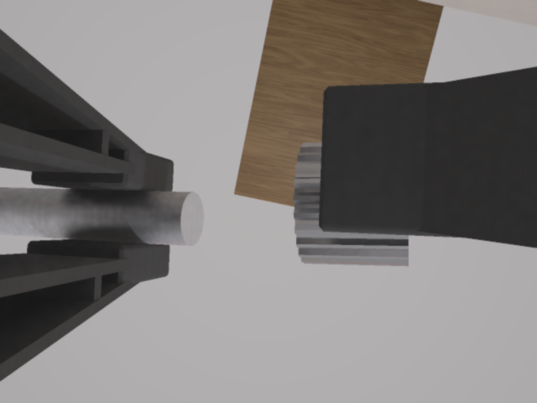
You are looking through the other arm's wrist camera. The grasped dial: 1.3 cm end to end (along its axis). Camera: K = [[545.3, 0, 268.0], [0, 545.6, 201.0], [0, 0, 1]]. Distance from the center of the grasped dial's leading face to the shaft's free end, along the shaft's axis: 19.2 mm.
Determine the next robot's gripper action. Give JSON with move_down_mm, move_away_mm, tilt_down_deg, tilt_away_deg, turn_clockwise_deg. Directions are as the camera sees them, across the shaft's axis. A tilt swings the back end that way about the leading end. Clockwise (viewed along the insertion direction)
{"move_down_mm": 2.8, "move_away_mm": 7.0, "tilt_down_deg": 2, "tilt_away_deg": -3, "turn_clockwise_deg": 0}

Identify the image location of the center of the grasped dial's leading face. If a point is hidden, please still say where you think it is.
(305, 203)

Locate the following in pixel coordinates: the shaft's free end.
(192, 219)

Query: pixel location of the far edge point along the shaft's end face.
(203, 219)

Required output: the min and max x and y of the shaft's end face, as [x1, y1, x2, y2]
[180, 192, 203, 245]

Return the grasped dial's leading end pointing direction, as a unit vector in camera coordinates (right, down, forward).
[-0.97, 0.00, 0.24]

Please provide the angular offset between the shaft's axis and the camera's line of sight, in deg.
65

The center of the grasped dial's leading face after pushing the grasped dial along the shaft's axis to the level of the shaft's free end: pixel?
(172, 199)
